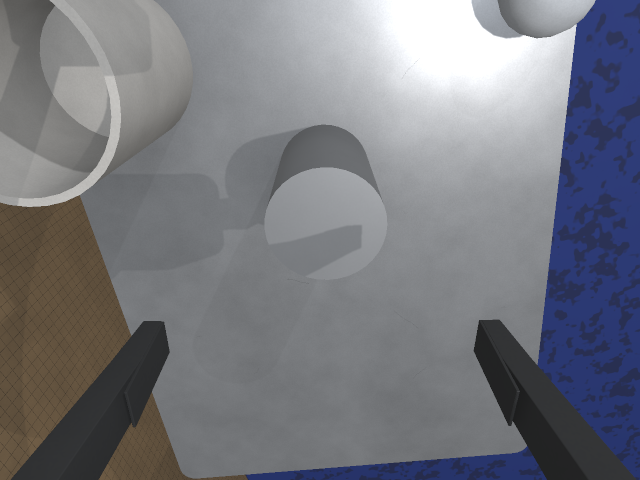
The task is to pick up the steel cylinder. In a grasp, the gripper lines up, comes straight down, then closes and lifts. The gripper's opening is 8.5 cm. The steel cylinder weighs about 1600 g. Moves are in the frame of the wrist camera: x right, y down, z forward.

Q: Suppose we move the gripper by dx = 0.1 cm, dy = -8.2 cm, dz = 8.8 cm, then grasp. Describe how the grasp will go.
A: The fingers miss it, and close on air.

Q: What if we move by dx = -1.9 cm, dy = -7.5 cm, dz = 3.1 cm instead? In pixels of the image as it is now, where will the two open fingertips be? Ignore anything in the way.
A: [142, 100] and [389, 99]

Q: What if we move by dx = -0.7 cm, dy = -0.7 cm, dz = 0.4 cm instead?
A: [146, 307] and [446, 306]
